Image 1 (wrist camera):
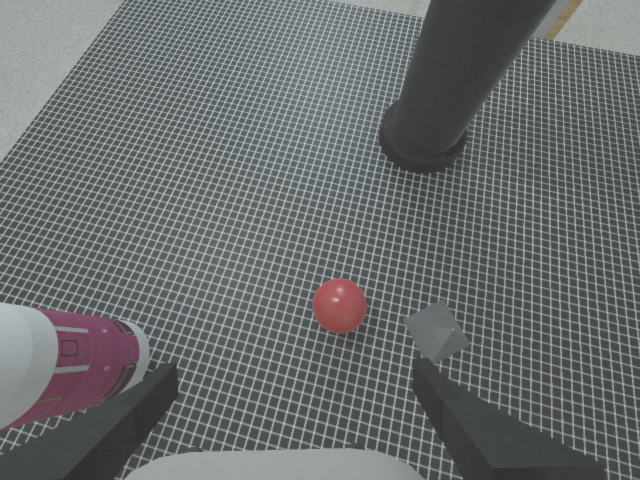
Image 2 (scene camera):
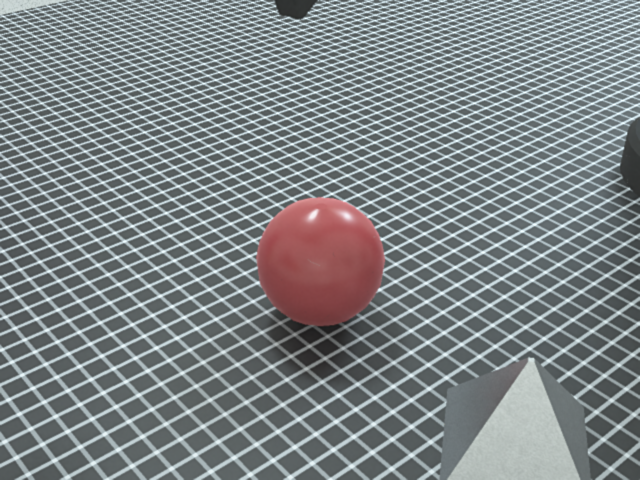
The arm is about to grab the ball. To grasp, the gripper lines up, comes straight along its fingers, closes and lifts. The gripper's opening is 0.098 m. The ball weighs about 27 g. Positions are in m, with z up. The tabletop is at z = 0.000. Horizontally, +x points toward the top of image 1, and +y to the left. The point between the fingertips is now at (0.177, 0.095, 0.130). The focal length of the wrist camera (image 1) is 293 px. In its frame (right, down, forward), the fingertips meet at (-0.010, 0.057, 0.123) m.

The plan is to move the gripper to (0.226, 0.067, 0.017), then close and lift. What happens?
It's held firmly, and lifts cleanly.

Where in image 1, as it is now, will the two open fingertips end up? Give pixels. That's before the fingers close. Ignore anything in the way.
(282, 302) and (399, 299)

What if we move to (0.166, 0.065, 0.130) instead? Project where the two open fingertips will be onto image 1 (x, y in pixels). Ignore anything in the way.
(248, 408) and (489, 403)

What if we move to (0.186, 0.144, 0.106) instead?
(104, 355) and (299, 351)

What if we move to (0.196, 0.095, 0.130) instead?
(185, 332) and (407, 327)
